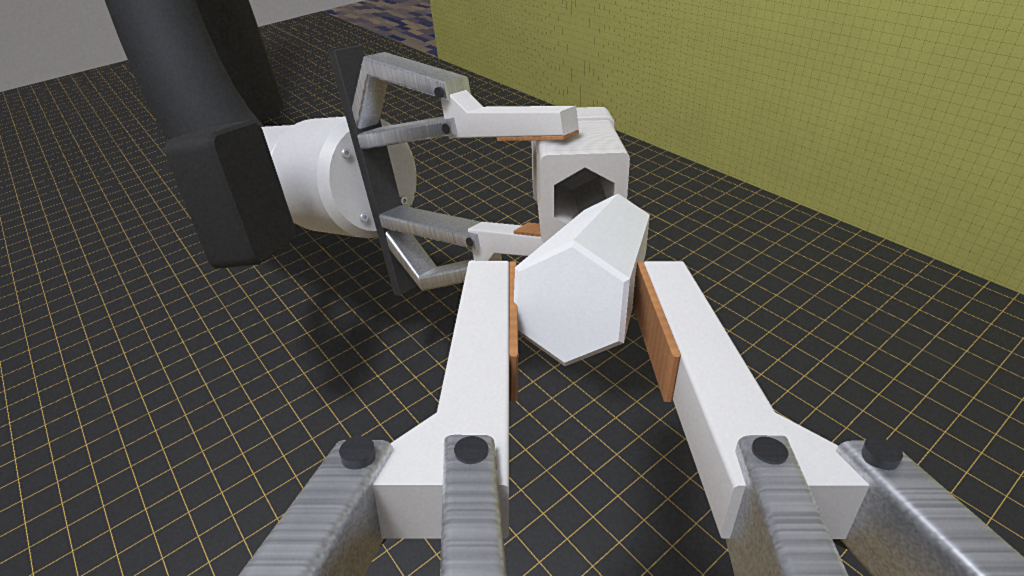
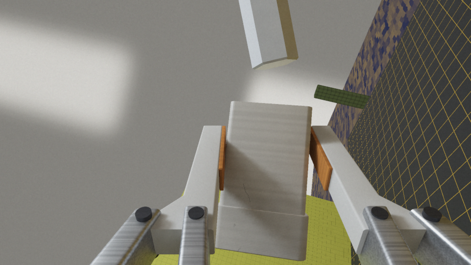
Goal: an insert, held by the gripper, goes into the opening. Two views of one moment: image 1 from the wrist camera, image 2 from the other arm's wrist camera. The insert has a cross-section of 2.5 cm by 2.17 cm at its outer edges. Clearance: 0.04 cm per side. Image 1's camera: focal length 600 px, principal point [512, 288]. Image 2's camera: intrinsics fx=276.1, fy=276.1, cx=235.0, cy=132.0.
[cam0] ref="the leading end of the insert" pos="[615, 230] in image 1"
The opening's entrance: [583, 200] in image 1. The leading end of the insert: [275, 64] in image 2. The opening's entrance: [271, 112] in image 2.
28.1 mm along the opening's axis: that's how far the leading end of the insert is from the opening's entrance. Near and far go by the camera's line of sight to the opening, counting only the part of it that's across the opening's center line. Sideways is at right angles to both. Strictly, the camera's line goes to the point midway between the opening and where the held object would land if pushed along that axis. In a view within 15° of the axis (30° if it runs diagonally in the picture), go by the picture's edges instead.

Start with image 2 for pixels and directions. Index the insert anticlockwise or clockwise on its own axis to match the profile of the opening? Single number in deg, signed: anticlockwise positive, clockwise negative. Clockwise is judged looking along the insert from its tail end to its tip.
2
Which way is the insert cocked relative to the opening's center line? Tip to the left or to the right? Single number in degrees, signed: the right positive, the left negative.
16
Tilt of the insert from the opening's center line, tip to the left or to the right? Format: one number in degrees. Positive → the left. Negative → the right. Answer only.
-16
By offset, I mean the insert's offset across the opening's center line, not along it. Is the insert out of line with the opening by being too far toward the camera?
No
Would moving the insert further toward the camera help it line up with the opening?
Yes
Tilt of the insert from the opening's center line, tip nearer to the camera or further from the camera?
Further
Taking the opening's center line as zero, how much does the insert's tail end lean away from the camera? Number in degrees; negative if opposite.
-14
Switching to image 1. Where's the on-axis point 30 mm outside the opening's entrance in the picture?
[593, 234]
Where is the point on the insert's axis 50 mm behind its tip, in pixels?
[597, 259]
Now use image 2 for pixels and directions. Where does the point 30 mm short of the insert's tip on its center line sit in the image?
[264, 8]
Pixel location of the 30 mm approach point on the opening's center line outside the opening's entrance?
[276, 55]
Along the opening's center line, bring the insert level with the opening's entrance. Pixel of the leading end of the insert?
[270, 115]
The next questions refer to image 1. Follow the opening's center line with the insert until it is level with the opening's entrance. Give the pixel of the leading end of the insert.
[603, 199]
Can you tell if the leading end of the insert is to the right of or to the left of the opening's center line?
Right
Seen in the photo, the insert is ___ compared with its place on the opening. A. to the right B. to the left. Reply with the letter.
A
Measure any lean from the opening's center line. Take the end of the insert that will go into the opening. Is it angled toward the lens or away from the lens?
Away from the lens
